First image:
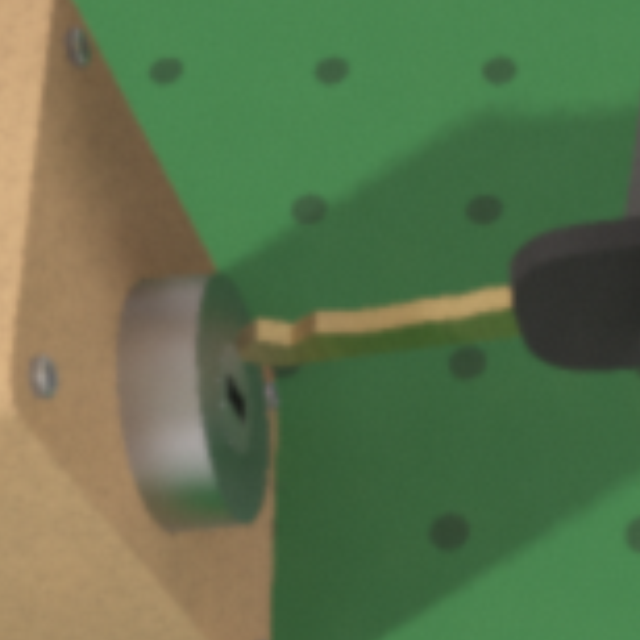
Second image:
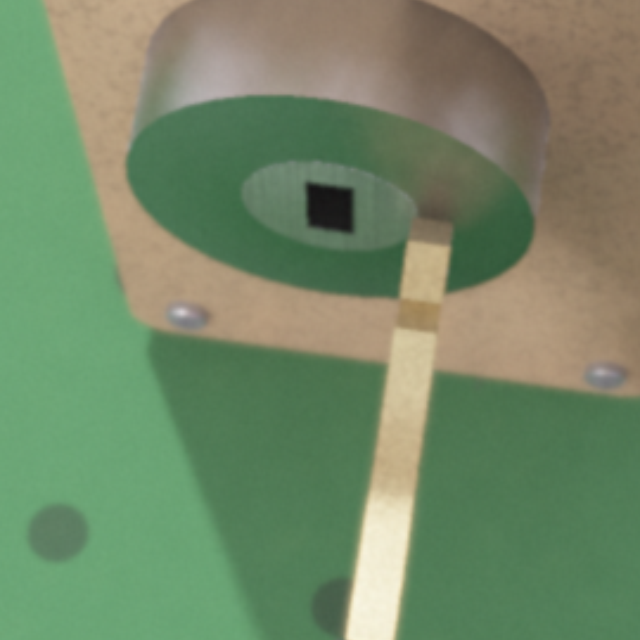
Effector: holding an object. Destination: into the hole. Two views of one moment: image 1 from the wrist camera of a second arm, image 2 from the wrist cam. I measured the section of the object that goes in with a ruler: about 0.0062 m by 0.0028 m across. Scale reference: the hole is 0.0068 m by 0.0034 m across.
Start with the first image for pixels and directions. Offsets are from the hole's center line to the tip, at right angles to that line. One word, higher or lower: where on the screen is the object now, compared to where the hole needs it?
higher

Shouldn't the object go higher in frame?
No

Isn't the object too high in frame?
Yes

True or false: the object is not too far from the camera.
False

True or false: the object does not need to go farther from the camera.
True

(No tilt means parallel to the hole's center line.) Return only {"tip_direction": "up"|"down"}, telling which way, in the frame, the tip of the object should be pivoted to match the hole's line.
{"tip_direction": "up"}

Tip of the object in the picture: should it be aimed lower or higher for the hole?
higher

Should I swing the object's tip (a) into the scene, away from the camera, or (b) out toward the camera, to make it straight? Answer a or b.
b
